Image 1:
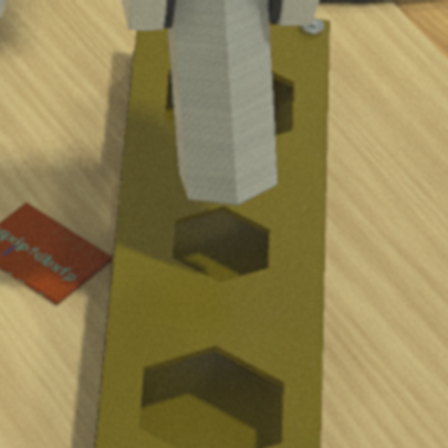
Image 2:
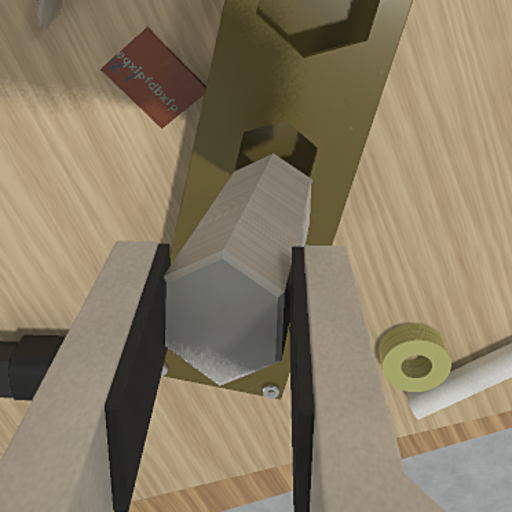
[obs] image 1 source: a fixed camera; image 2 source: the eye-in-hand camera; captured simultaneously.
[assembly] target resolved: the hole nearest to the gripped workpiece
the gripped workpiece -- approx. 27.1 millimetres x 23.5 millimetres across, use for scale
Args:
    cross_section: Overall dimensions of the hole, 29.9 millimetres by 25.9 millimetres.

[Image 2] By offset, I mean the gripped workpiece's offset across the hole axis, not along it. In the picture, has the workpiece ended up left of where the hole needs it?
Yes
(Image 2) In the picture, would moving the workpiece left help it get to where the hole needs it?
No
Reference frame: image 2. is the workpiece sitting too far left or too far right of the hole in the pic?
too far left
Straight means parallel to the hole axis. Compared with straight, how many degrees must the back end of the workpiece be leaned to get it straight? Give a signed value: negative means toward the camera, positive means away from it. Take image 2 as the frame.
+13°
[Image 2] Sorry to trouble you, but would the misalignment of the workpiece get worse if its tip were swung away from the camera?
Yes
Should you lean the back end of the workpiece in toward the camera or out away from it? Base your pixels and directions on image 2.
away
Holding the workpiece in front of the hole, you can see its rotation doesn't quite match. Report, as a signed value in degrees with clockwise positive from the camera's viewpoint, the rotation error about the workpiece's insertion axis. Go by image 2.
-12 degrees
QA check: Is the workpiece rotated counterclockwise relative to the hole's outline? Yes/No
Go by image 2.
Yes
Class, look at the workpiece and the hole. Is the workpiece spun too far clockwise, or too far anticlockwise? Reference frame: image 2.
anticlockwise
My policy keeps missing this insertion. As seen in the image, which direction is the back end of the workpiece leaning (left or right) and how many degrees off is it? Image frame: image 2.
Left, 8 degrees
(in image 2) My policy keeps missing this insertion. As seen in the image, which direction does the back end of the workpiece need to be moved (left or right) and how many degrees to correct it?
Right, 8 degrees
